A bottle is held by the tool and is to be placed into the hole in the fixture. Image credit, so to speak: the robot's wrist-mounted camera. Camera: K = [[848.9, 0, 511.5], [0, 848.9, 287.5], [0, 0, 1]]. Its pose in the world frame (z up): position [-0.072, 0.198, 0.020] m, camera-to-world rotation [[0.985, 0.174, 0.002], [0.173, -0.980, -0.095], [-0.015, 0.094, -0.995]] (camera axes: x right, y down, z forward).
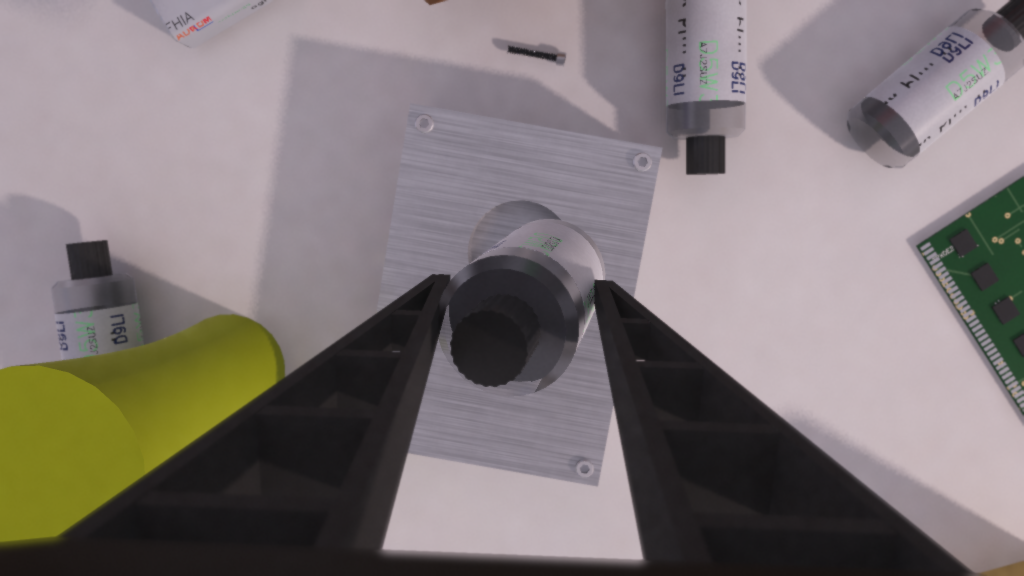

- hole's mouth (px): (520, 253)
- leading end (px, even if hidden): (550, 272)
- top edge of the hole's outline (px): (520, 200)
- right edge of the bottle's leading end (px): (597, 274)
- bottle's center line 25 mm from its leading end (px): (531, 295)
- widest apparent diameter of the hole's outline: 105 px
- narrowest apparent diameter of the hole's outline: 104 px
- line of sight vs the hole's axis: 3°
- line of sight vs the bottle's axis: 14°
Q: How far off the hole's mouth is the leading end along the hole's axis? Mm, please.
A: Can't tell exactly when looking along the axis: about 48 to 76 mm. A side view would help.
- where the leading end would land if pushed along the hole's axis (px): (543, 255)
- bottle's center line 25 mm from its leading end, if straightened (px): (554, 281)
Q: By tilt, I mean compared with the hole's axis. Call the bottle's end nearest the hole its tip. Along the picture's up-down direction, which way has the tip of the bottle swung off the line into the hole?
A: Upward
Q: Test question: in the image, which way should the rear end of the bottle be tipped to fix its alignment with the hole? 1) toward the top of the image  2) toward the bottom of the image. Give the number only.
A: 1
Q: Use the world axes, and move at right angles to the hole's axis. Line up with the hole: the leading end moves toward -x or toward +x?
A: -x
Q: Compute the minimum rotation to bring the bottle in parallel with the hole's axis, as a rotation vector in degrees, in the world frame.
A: [-8, 9, 0]
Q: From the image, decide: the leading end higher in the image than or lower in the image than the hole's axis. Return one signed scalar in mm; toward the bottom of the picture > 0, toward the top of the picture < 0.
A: 0.7
